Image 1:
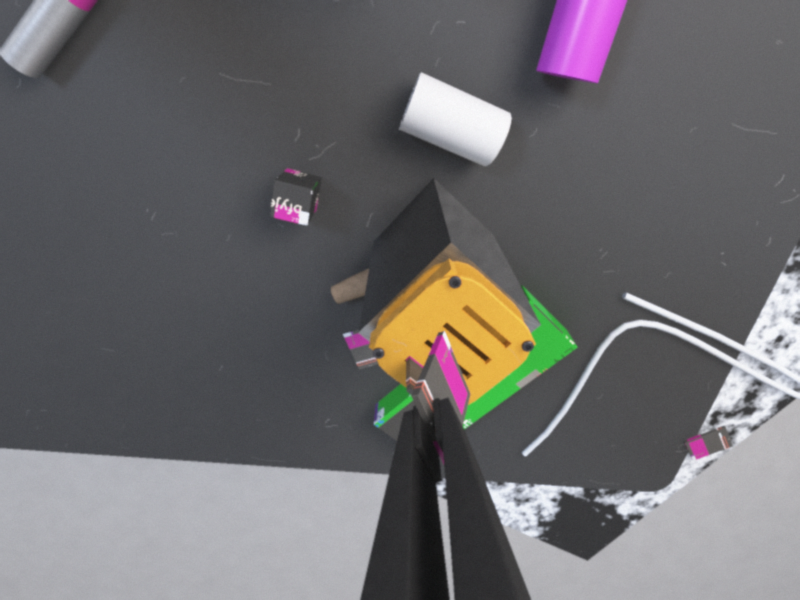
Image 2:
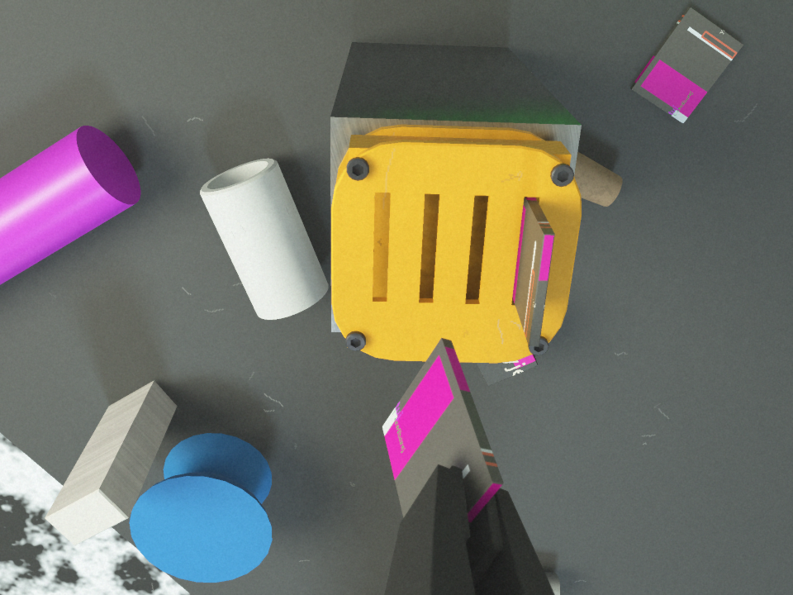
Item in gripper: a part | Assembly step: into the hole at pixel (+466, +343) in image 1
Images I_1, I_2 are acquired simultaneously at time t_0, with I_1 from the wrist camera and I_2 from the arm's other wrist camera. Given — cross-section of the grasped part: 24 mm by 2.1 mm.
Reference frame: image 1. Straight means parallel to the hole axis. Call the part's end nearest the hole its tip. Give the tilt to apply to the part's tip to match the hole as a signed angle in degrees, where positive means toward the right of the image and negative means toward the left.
-15.7°
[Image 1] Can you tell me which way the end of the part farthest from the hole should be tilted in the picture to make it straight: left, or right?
Right
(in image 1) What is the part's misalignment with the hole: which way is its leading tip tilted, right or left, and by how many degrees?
Right, 15.7 degrees
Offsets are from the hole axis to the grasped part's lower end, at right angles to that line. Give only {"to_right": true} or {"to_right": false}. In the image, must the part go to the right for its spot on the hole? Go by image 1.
{"to_right": true}
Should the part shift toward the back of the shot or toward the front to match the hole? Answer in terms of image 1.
Toward the back
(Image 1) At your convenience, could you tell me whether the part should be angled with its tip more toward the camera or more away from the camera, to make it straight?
Toward
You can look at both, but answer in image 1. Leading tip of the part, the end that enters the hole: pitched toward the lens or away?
Away
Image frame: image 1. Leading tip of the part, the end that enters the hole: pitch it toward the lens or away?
Toward the lens
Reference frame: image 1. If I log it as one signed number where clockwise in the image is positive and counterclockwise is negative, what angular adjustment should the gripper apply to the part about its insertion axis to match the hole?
-23.8°
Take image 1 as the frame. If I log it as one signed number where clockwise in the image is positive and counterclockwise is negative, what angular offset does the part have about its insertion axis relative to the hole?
23.8°
